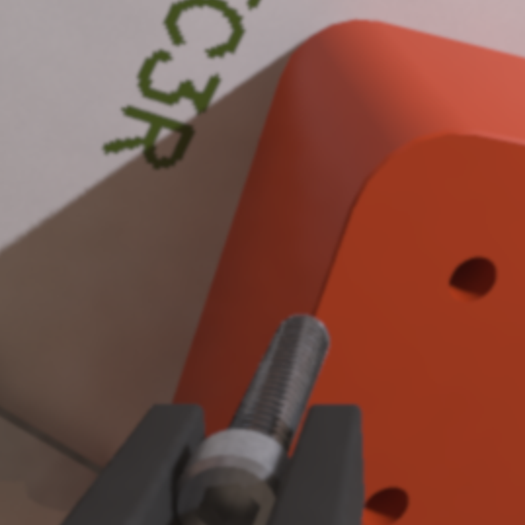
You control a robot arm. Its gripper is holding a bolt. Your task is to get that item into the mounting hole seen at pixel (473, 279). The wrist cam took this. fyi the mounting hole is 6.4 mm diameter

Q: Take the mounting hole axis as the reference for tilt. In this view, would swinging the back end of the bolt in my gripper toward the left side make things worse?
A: Yes

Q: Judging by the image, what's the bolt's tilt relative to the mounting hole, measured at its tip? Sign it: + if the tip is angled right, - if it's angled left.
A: 19.2°

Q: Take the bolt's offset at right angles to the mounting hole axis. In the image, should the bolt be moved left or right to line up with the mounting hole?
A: Right

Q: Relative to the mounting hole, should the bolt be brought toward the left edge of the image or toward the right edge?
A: It should be brought toward the right edge.

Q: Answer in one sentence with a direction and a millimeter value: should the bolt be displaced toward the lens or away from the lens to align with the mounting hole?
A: It should be displaced 11.4 mm away from the lens.

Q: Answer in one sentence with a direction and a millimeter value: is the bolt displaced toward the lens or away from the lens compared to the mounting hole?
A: It is displaced 11.4 mm toward the lens.

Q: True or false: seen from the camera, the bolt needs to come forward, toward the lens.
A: False

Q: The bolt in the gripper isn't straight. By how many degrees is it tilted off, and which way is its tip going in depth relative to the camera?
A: 16.7°, tip away from the camera

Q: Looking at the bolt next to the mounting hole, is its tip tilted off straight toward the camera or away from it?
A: Its tip is tilted off away from the camera.
